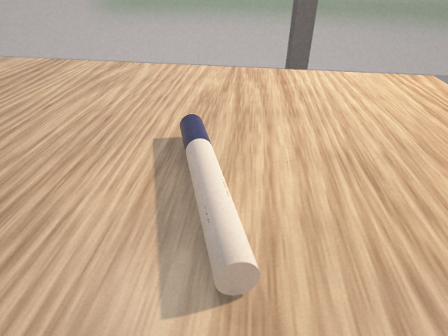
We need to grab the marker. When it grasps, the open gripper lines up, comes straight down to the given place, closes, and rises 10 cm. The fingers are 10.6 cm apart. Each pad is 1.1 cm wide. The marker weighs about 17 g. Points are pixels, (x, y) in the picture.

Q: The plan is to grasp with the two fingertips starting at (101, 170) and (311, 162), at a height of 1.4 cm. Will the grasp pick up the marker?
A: No
